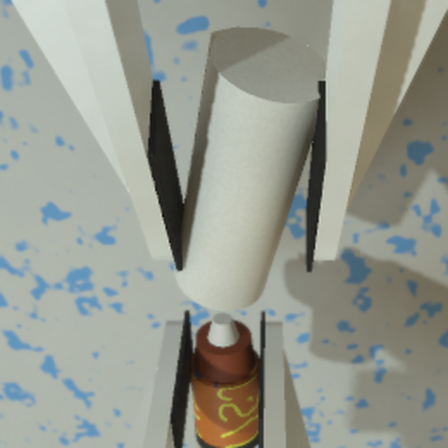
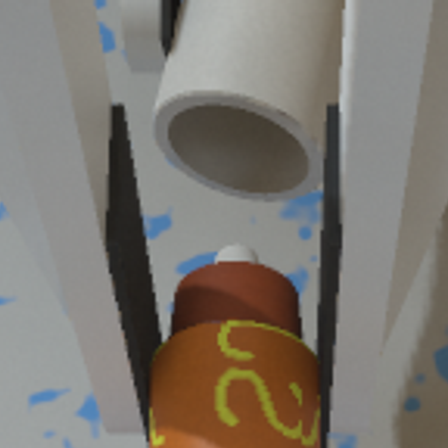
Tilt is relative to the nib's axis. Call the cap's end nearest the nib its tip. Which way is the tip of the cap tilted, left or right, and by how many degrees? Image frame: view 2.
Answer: Left, 12 degrees
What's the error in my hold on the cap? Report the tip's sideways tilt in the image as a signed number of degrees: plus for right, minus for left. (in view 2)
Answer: -12°
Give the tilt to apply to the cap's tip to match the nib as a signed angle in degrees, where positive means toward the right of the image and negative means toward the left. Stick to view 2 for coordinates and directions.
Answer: +12°
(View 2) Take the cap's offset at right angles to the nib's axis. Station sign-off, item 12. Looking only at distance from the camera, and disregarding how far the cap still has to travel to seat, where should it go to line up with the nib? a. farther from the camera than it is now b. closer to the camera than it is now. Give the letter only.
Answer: a
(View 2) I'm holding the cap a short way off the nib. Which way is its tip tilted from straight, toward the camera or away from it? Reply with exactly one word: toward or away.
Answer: away
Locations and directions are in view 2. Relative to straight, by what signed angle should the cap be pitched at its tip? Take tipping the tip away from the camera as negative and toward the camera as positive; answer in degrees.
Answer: +11°
